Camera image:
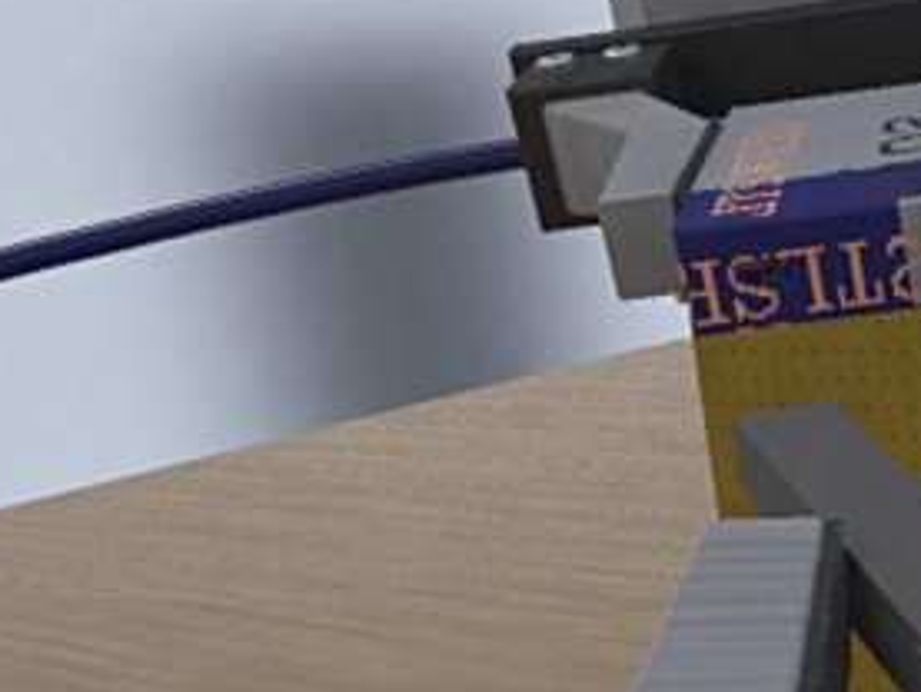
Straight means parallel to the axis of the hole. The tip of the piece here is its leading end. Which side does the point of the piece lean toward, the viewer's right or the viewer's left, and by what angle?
The viewer's left, 18°

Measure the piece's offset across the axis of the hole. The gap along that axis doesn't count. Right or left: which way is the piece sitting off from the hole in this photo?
right

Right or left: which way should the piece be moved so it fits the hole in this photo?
left

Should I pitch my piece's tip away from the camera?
No.

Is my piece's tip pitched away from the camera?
Yes.

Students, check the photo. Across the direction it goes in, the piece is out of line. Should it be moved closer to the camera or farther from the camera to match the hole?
Closer
